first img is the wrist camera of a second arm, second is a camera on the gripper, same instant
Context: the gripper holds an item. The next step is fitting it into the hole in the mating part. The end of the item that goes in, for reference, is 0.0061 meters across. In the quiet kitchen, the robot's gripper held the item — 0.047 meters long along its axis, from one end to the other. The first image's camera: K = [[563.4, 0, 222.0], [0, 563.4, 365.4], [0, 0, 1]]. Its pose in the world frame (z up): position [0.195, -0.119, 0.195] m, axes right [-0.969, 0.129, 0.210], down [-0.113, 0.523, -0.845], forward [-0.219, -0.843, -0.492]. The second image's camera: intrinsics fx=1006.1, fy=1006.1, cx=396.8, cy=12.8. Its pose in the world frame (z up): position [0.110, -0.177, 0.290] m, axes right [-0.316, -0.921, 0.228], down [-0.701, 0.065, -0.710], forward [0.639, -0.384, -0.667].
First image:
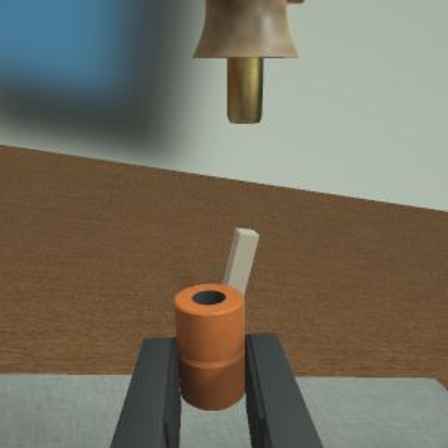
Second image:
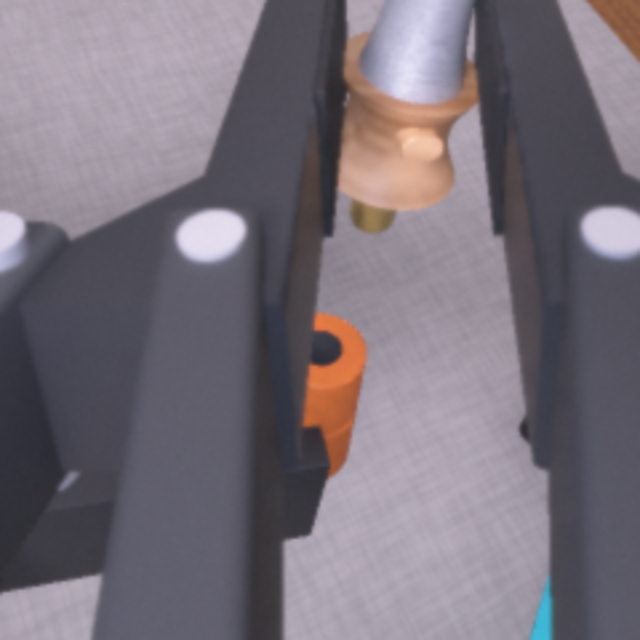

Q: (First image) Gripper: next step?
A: Swing the item's rear end 4° toward the viewer, pivoting on its tip. Shift the item 7.4 mm to the left and 1.7 mm toward the viewer. Then slide it straight in.
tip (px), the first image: [244, 122]
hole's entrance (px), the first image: [208, 297]
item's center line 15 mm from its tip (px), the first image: [245, 20]
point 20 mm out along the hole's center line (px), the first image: [204, 197]
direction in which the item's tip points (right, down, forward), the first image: [0.01, 0.88, 0.47]
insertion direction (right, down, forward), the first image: [0.03, 0.85, 0.53]
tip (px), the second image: [370, 219]
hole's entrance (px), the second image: [320, 347]
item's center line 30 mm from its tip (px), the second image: [423, 25]
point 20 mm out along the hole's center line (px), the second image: [335, 249]
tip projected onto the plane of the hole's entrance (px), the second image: [340, 387]
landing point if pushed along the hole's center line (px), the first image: [245, 293]
